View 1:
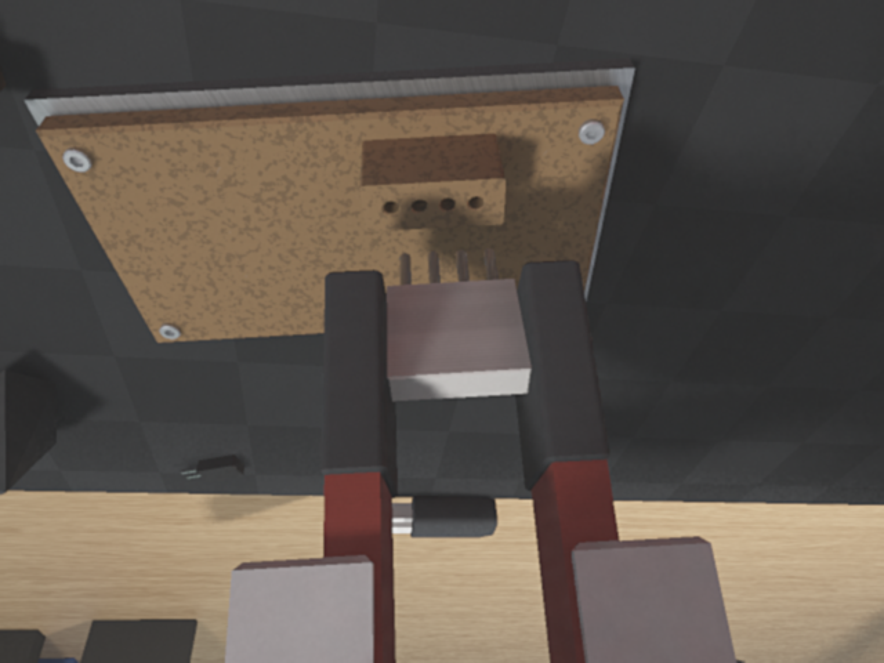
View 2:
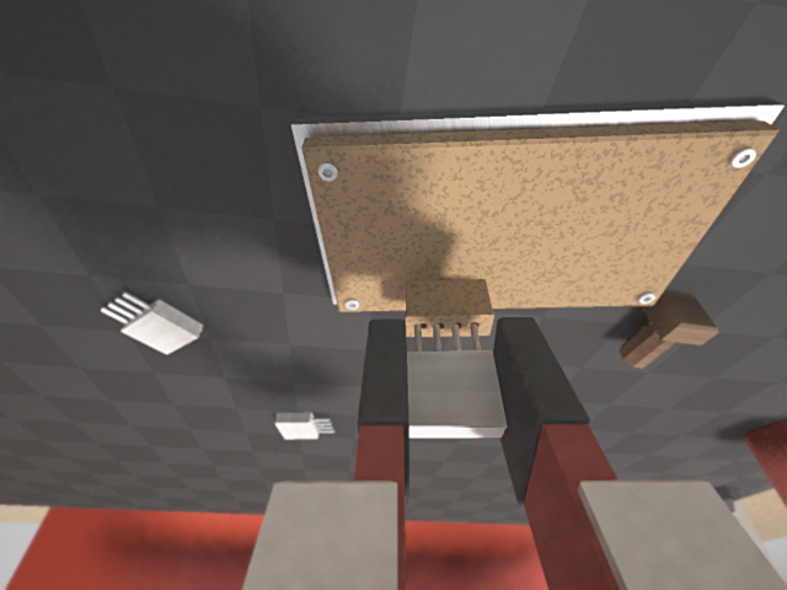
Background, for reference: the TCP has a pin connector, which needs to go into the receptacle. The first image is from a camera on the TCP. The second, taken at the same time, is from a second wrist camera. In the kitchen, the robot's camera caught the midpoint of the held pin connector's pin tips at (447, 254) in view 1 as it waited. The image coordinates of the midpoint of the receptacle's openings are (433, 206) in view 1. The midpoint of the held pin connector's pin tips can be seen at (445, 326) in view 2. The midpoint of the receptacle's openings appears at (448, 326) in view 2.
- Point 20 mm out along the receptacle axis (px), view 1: (439, 285)
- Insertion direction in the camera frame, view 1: [-0.05, -0.75, 0.65]
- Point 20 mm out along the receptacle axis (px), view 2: (456, 387)
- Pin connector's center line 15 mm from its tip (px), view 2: (450, 374)
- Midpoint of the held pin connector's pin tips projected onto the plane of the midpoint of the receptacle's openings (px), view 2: (443, 311)
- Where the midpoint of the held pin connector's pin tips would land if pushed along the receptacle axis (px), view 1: (445, 235)
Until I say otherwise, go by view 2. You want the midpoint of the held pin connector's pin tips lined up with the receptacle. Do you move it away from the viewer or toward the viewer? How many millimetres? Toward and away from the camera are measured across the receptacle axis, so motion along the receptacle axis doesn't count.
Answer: 7.3 mm away
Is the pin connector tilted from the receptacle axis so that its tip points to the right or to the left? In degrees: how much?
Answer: 0°
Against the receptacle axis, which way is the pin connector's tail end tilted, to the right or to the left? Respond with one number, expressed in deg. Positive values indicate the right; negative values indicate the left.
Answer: 0
